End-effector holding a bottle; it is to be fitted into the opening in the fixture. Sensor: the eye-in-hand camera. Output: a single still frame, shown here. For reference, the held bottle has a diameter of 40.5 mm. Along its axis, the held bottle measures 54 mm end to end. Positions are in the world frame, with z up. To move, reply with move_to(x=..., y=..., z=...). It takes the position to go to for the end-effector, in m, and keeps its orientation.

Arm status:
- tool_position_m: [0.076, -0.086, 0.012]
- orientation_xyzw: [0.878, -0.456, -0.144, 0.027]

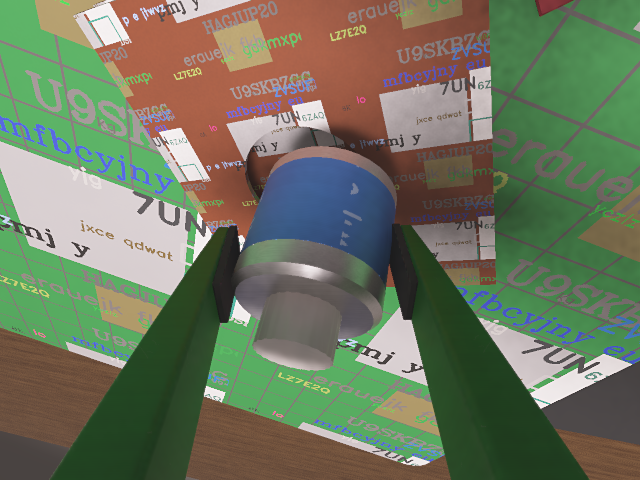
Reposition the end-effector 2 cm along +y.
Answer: move_to(x=0.076, y=-0.066, z=0.012)
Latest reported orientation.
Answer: [0.878, -0.456, -0.144, 0.027]
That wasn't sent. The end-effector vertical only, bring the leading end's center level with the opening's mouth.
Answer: move_to(x=0.076, y=-0.086, z=-0.001)
